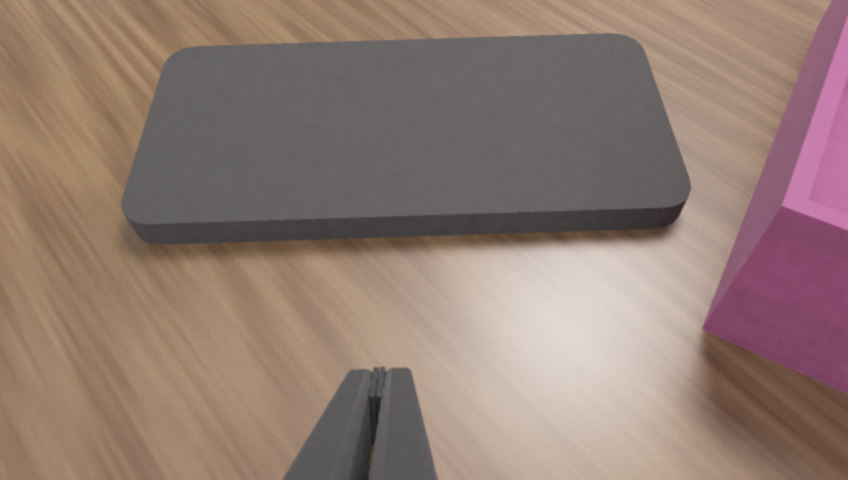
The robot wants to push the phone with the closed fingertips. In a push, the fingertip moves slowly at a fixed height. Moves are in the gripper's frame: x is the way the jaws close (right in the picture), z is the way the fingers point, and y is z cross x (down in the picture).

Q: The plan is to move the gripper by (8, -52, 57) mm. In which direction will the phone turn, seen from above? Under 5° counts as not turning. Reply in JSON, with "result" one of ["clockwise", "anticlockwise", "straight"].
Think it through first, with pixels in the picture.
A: The push goes from (380, 389) to (406, 149).
In the picture, it goes mostly up.
The center of mass is at (405, 129).
The push's line passes through the center of mass.
Pushing up, through the center of mass, slides it with almost no turn.
Answer: {"result": "straight"}

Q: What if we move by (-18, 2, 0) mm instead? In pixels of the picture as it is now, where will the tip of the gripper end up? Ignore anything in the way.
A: (305, 400)
